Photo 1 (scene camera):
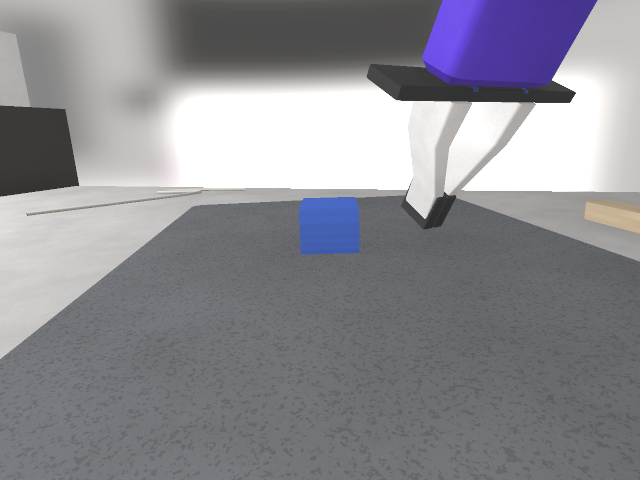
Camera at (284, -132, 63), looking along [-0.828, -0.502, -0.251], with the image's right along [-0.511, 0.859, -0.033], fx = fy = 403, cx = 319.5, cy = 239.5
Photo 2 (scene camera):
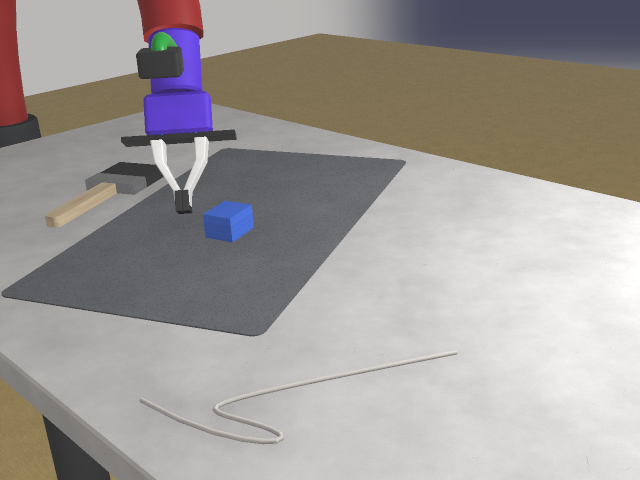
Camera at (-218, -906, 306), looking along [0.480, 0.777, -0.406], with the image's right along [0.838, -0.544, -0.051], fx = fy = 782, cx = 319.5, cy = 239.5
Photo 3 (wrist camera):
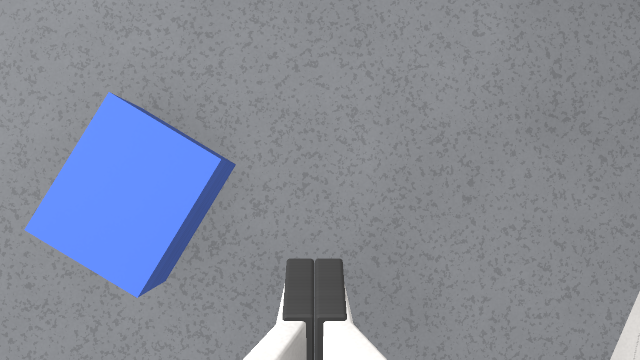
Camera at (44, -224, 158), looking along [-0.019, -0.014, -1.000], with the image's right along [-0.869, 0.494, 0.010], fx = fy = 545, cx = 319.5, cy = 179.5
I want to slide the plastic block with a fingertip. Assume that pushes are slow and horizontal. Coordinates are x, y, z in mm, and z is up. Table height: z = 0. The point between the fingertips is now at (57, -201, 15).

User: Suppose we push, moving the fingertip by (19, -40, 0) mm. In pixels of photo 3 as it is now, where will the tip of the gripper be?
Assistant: (175, 197)

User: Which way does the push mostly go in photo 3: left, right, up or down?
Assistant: left

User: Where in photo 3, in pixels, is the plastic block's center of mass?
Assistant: (139, 194)

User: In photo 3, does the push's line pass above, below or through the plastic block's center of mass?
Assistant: Above it

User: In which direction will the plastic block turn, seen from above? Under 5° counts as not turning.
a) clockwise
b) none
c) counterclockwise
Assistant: c

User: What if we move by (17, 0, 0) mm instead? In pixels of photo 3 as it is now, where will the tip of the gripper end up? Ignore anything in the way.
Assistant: (257, 325)
